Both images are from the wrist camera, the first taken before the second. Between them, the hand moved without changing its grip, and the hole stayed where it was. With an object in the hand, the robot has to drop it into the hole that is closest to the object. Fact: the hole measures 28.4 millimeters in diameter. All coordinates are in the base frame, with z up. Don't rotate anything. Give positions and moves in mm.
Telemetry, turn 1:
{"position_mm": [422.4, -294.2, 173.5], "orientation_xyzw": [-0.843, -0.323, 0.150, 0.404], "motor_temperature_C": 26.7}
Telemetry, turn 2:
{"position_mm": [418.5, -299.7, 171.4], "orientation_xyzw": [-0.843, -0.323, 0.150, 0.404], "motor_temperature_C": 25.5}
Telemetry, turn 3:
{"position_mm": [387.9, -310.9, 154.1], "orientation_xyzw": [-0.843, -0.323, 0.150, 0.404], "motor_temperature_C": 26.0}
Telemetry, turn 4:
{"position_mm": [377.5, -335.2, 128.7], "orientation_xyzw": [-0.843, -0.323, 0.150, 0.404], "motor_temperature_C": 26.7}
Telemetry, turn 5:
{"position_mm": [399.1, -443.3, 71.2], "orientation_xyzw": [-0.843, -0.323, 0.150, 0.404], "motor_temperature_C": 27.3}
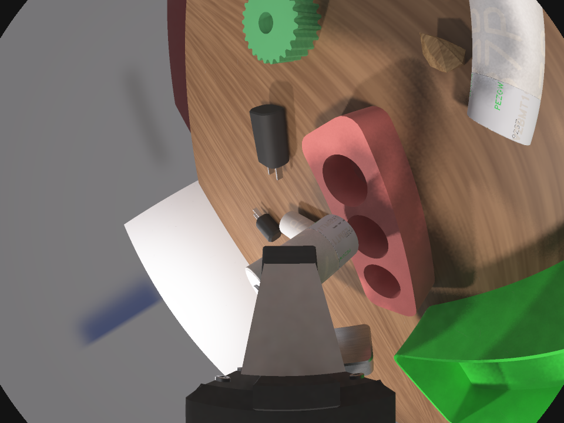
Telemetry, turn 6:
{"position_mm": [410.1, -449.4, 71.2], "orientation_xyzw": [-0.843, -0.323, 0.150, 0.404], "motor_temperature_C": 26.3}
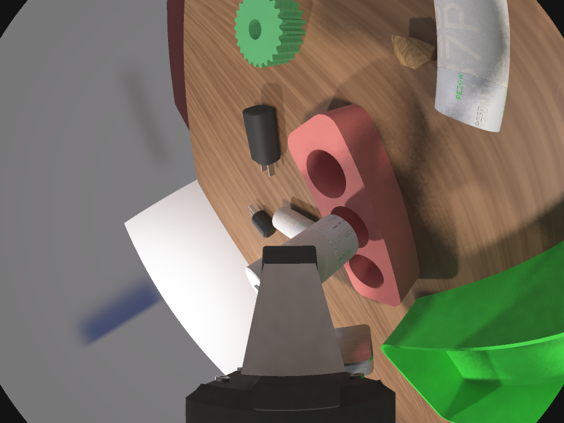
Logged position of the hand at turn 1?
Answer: [422.4, -294.2, 173.5]
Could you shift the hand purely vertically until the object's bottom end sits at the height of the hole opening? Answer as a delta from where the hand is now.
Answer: [0.0, 0.0, -10.5]
